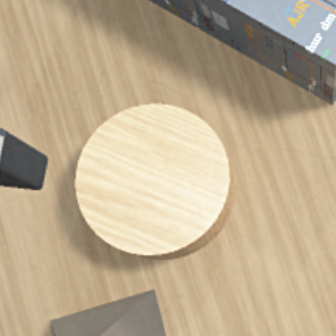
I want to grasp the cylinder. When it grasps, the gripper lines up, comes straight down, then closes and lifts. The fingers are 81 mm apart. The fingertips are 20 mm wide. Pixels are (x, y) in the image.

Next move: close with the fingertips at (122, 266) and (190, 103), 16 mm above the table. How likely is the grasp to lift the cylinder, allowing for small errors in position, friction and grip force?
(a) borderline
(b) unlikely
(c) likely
c
